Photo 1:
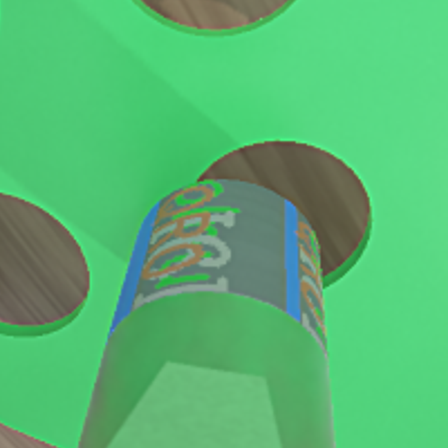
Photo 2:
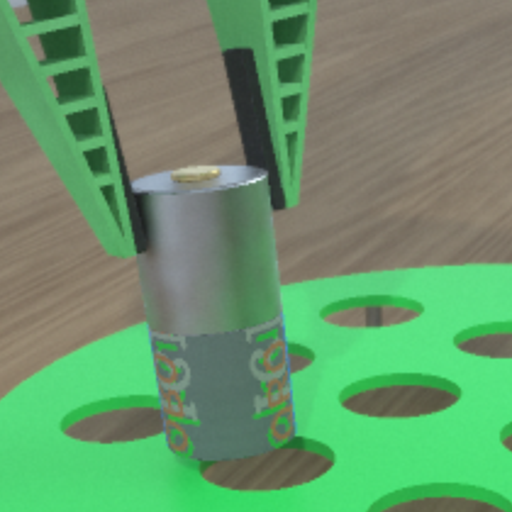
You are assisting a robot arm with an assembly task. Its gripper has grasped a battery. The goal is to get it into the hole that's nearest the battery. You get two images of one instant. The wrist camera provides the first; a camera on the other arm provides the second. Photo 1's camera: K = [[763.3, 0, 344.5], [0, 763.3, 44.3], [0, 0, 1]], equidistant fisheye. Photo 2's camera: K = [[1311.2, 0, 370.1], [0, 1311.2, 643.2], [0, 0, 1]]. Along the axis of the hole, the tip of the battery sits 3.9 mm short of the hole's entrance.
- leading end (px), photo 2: (232, 438)
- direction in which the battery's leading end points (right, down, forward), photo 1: [-0.07, -0.32, 0.94]

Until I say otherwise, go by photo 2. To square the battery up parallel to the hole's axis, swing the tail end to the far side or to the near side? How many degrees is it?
3° to the near side

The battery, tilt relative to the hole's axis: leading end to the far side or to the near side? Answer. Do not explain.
near side
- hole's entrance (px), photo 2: (267, 462)
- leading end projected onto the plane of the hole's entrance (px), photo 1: (227, 243)
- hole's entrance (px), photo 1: (278, 225)
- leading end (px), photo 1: (227, 258)

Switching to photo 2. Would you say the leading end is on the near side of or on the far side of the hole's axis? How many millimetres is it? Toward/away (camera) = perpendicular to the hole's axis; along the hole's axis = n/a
4.6 mm to the far side

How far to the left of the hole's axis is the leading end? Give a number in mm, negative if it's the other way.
6.4

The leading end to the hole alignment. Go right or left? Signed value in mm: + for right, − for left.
6.4
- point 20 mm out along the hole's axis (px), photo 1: (286, 312)

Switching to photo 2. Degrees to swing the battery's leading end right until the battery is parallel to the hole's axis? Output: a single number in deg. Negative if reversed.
-1
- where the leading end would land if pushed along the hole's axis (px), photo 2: (234, 455)
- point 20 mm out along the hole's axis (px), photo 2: (257, 365)
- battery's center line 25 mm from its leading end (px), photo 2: (215, 314)
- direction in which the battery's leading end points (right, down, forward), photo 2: [0.08, 0.87, 0.49]

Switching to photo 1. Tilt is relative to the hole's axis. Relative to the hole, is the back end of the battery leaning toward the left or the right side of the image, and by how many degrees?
Toward the left side, 3 degrees
